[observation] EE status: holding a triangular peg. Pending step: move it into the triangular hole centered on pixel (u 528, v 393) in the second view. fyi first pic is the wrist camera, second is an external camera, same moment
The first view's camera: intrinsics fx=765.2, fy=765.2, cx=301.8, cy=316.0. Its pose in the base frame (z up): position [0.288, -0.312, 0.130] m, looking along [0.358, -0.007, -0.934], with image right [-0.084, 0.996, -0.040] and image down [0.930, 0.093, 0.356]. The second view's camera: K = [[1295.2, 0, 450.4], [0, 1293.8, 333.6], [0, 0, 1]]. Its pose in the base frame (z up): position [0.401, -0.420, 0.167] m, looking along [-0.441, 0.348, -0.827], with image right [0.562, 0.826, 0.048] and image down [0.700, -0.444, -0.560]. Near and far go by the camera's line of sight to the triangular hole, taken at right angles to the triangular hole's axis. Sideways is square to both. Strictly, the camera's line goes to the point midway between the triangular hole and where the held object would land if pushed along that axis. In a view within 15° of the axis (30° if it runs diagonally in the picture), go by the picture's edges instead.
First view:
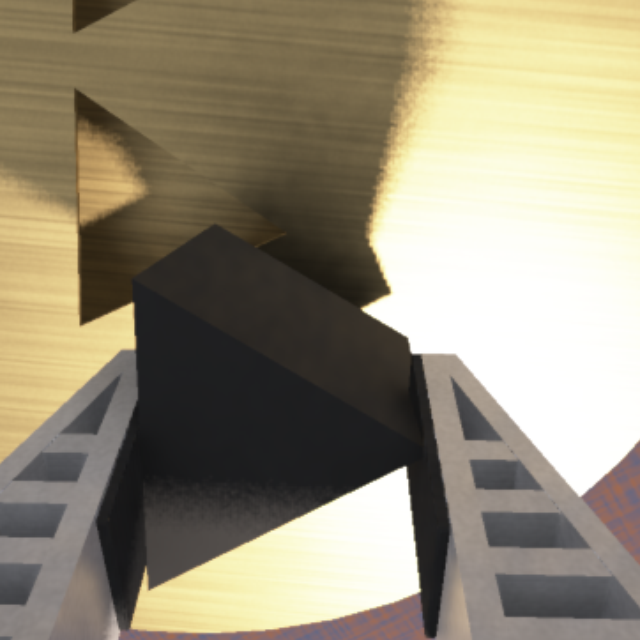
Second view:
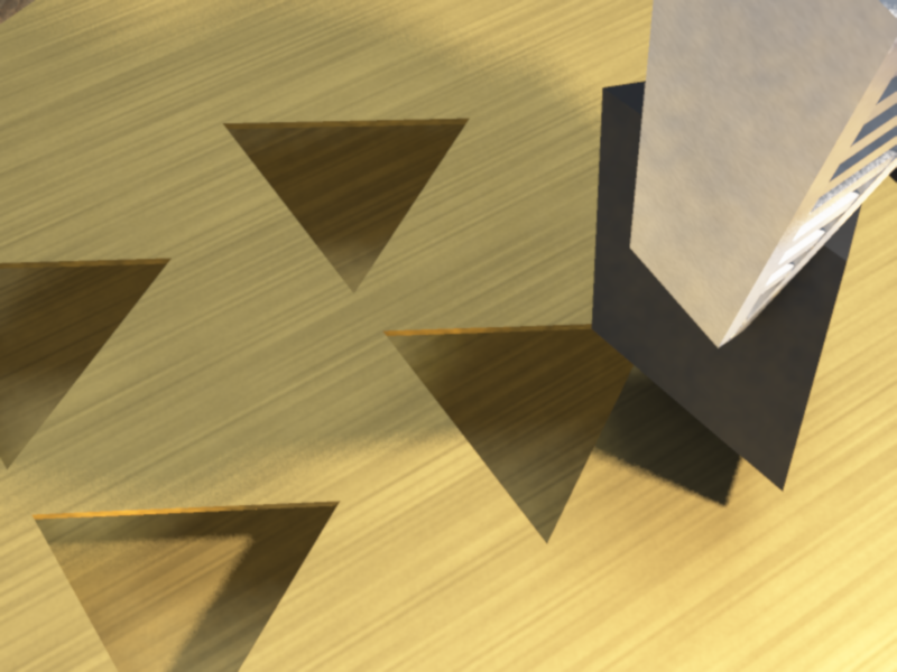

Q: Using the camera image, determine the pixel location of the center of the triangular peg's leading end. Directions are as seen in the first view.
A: [280, 334]
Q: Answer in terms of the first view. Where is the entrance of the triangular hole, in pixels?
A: [146, 220]
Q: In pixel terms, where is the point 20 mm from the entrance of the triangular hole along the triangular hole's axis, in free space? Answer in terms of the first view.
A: [118, 250]
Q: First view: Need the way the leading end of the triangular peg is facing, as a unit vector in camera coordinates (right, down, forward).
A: [0.08, -0.24, 0.97]
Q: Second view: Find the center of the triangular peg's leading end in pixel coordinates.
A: [735, 365]
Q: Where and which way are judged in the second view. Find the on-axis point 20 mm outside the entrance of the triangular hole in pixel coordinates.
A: [541, 321]
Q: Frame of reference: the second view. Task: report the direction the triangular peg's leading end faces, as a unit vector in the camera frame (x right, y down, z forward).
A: [0.06, 0.61, 0.79]
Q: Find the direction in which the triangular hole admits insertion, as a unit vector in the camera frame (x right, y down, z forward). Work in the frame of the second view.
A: [-0.05, 0.56, 0.83]
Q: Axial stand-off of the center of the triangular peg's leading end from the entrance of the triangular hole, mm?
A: 8.1 mm
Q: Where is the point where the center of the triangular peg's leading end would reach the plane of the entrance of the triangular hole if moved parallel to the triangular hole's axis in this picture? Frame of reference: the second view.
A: [723, 392]
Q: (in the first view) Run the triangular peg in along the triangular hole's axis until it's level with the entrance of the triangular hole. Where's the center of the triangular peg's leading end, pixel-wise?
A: [283, 318]
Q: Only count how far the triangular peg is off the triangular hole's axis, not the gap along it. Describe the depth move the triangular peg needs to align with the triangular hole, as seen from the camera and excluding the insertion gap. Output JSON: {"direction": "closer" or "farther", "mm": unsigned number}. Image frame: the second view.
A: {"direction": "closer", "mm": 10.9}
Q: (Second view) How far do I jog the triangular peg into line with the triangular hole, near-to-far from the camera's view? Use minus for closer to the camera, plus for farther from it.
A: -10.9 mm
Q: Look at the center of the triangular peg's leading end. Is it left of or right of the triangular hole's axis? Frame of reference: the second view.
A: Right
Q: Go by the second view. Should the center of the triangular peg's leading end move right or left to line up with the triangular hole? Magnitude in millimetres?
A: Left, 29.1 mm
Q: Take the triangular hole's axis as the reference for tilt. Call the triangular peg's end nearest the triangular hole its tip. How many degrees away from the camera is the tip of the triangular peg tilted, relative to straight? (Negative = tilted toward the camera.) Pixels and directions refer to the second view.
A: -2°
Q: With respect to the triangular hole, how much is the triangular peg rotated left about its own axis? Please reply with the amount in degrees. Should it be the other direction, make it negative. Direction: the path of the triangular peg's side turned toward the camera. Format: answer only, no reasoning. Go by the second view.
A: -5
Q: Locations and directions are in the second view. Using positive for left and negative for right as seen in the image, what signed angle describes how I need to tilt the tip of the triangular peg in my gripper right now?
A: 7°
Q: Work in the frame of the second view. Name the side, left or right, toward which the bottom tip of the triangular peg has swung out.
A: right
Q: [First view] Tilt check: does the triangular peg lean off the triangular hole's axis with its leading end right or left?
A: Right
